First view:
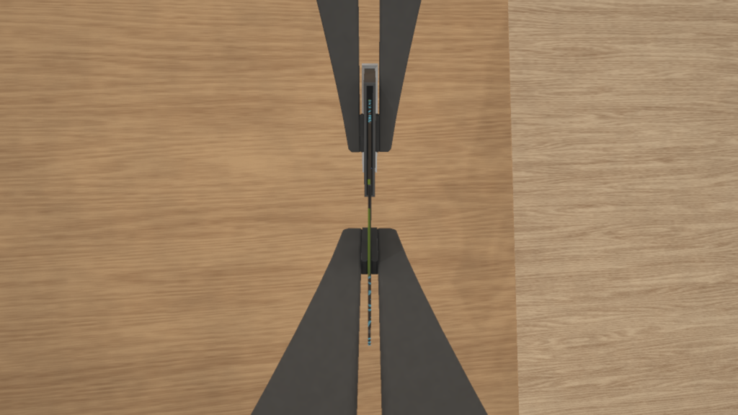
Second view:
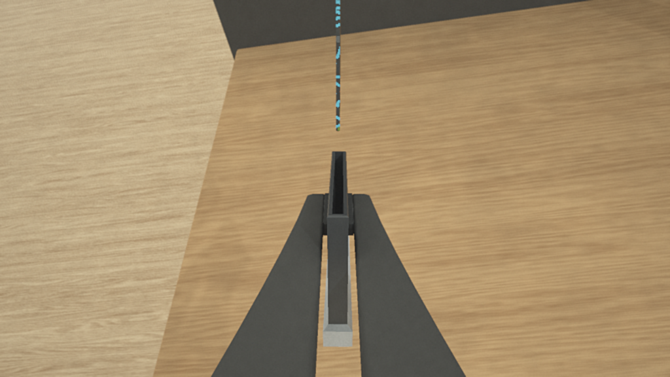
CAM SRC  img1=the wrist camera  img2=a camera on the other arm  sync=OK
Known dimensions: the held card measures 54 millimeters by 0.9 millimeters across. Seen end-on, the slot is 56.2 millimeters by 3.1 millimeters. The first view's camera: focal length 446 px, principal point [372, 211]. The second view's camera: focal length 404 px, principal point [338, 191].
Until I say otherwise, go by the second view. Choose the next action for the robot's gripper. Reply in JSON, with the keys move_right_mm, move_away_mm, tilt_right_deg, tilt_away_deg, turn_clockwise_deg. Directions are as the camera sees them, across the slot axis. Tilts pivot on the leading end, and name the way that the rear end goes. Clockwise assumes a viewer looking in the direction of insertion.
{"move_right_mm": 0.0, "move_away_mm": 0.0, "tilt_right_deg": 0, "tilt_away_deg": 0, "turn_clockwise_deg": 0}
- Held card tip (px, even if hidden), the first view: [369, 160]
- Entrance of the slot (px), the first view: [369, 143]
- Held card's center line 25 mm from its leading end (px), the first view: [369, 183]
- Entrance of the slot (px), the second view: [338, 176]
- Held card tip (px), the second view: [338, 109]
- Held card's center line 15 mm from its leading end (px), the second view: [338, 58]
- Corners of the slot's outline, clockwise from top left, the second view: [335, 151], [343, 151], [343, 214], [331, 214]
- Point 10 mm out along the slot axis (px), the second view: [338, 147]
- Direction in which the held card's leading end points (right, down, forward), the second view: [0.00, 0.92, 0.38]
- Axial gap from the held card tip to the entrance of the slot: 22.0 mm
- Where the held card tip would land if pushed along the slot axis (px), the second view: [338, 176]
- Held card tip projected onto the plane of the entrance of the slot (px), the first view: [369, 143]
